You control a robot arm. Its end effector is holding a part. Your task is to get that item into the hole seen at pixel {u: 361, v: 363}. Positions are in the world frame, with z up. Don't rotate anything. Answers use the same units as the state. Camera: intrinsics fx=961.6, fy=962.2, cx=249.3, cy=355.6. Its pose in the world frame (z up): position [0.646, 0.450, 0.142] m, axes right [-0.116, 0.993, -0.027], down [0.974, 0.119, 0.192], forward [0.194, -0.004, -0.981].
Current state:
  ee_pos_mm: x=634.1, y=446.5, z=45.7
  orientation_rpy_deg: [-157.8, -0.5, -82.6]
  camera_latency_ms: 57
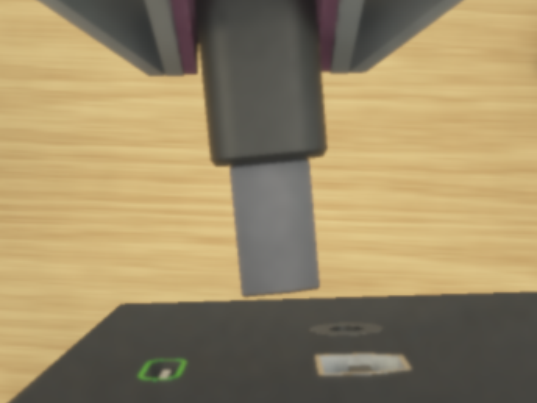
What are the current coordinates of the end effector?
x=634.1, y=446.5, z=45.7
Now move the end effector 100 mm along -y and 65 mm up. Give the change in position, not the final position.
x=0.0, y=-100.0, z=65.0
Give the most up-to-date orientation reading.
[-157.8, -0.5, -82.6]
